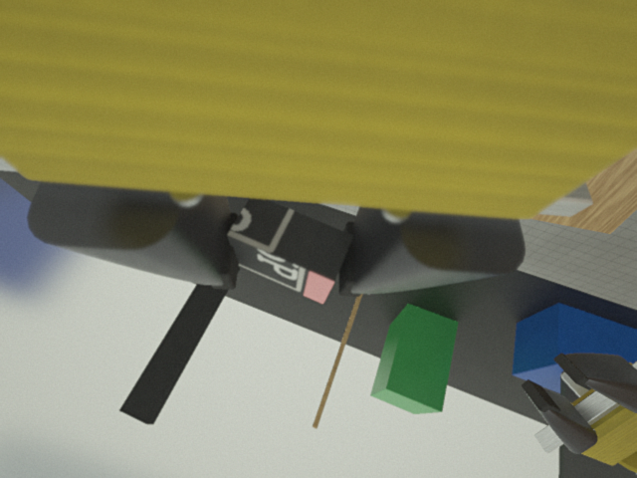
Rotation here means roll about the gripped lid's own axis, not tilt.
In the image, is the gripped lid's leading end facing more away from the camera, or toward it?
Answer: away
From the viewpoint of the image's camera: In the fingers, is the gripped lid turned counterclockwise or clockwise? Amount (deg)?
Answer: clockwise, 21°
